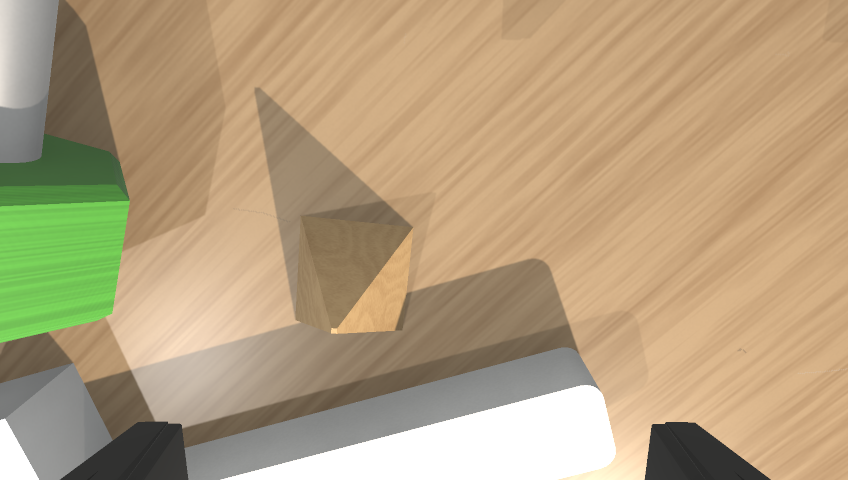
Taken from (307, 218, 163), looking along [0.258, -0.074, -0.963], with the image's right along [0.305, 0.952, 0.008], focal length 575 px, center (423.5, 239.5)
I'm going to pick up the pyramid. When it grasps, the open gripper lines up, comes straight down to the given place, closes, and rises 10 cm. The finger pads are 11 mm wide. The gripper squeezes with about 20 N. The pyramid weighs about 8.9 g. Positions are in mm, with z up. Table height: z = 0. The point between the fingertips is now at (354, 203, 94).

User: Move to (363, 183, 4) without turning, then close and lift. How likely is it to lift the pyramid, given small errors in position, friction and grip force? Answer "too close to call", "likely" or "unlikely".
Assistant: likely

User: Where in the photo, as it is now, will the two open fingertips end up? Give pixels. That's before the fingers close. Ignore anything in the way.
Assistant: (255, 304) and (469, 305)

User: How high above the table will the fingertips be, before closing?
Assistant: 4 mm

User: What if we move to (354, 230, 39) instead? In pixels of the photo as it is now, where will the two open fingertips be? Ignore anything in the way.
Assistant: (392, 270) and (669, 271)
